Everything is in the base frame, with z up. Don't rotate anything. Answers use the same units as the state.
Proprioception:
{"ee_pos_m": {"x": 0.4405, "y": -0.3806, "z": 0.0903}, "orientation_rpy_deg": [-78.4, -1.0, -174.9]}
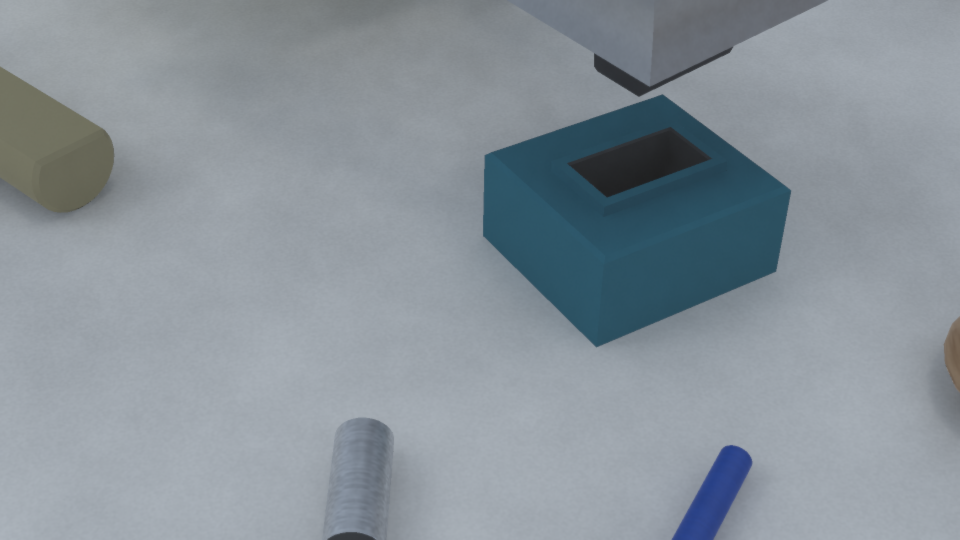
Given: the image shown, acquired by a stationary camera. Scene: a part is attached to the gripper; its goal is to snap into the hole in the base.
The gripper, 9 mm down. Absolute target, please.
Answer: {"x": 0.4405, "y": -0.3806, "z": 0.0813}
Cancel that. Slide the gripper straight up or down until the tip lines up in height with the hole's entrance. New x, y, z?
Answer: {"x": 0.4405, "y": -0.3806, "z": 0.0704}
